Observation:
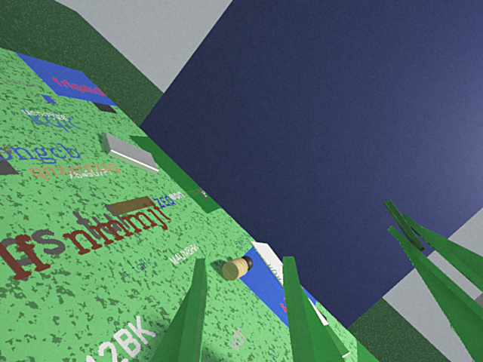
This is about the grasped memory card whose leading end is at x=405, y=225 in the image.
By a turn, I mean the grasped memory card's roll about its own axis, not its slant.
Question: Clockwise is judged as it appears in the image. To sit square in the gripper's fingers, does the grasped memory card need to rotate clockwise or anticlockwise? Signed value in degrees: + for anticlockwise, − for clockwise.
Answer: 13
